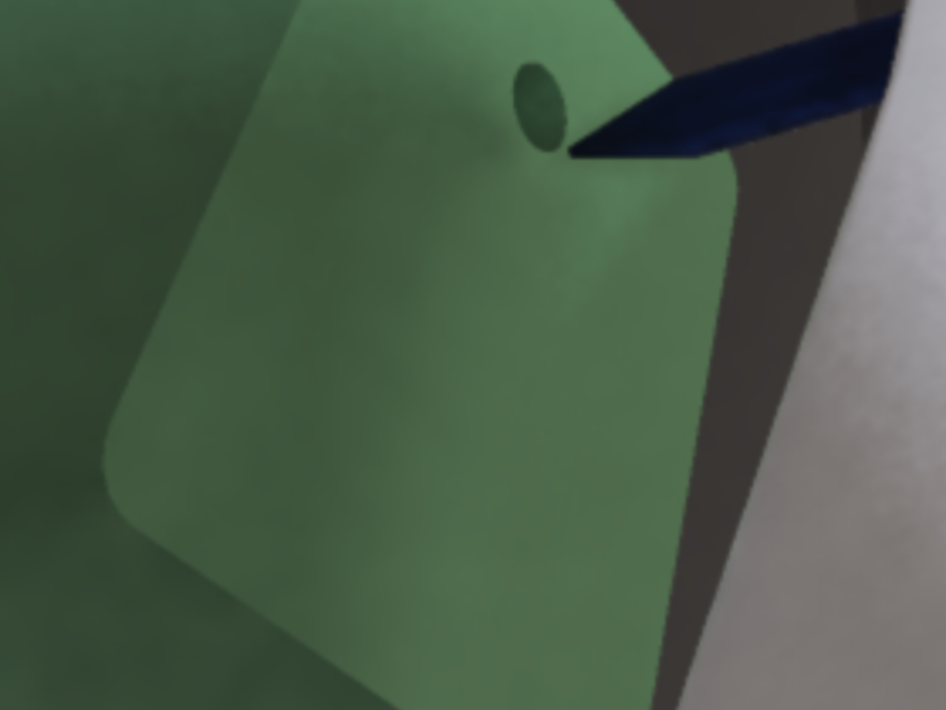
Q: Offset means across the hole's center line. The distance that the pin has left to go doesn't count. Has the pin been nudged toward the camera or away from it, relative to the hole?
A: Toward it
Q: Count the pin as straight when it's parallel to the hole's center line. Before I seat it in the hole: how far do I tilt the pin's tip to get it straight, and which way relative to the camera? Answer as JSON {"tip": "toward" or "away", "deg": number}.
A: {"tip": "away", "deg": 8}
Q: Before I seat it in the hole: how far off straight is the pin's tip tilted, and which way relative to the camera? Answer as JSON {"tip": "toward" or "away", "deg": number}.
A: {"tip": "toward", "deg": 8}
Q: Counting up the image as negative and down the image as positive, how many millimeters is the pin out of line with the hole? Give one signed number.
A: +3.4 mm
